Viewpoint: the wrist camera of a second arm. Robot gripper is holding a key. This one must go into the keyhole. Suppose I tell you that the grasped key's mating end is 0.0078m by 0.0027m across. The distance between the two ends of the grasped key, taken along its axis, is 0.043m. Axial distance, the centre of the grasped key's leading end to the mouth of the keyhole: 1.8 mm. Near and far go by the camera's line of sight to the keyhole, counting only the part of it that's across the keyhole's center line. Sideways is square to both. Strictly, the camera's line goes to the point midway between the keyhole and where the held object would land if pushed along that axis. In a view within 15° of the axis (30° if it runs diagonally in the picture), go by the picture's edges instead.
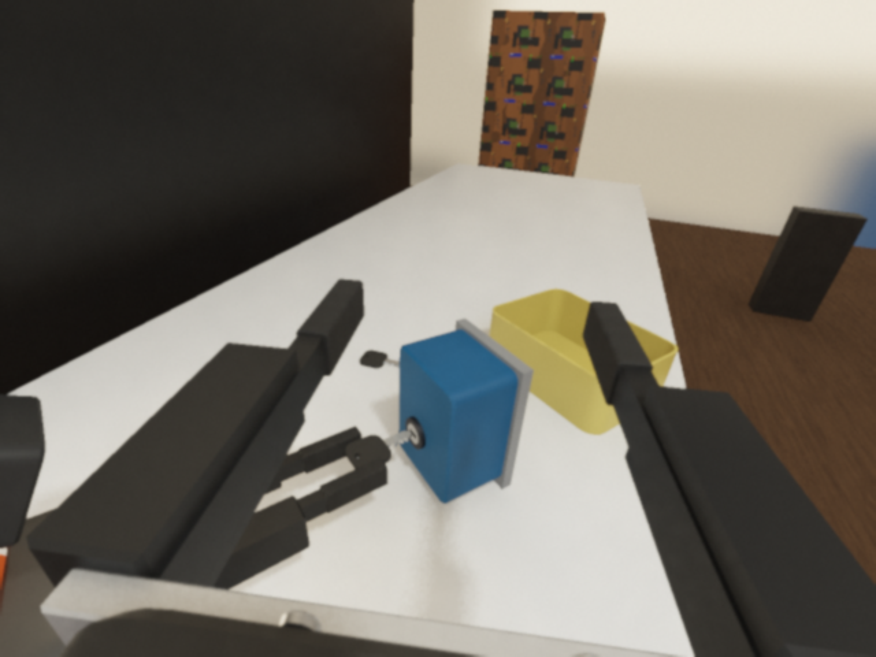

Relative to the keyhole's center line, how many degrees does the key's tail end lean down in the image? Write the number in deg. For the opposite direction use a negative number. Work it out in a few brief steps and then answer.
Tip at (410, 434)
30 mm back along its center line: (369, 452)
If it were straight, that would be at (368, 450)
The difference has a component of 1.9 px down in the image
At about 1.63 px/mm, that's 1.9 / 1.63 = 1.2 mm
Its tail end leans asin(1.2 / 30) = 2° that way, so its tip points up in the image
Answer: 2
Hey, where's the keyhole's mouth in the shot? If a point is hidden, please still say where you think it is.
(413, 433)
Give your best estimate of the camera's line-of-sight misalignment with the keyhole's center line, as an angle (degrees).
69
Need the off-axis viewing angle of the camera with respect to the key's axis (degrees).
67
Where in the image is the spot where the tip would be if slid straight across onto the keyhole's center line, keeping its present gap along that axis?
(410, 434)
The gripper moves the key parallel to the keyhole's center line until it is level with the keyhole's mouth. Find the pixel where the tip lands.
(413, 433)
